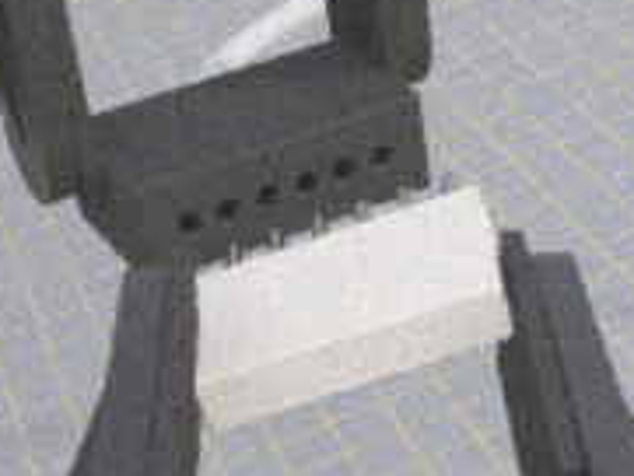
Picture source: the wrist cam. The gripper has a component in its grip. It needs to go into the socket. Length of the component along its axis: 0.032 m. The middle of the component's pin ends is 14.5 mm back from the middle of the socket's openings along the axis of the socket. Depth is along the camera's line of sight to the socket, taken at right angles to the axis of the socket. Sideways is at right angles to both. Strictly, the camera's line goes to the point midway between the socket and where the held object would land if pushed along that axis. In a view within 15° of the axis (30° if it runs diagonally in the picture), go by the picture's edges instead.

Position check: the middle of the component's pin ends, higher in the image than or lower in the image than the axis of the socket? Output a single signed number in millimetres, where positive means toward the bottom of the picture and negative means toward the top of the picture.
-1.5
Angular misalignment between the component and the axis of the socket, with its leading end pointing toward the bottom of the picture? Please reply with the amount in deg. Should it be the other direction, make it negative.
-19
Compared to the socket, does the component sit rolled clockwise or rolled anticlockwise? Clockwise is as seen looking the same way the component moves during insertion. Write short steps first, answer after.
Across its leading end, its midline runs from [228, 254] to [455, 177]
Matched to the socket, that would run from [222, 232] to [460, 199]
So it's rolled about 12° anticlockwise
Answer: Anticlockwise
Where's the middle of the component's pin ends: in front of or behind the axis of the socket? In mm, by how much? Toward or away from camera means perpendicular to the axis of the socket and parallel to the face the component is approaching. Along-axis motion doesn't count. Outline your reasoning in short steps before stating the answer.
Leading end at [341, 216], socket at [287, 190]
Gap along the axis ≈ 14.5 mm
Pushed straight in, it lands at [285, 171]
Its miss has a component of 13.4 px toward the viewer
Scale that way ≈ 7.13 px/mm
Offset = 13.4 / 7.13 = 1.9 mm
Answer: In front, 1.9 mm
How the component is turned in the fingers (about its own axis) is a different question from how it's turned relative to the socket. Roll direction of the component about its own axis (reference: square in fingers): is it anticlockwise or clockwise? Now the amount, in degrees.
Anticlockwise, 18°
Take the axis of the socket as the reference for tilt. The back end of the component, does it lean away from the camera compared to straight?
No
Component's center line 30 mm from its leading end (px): [352, 351]
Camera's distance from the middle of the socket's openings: 22.1 cm
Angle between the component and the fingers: 0°
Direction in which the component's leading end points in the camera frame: [-0.04, -0.48, 0.88]
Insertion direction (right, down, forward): [-0.45, -0.39, 0.80]
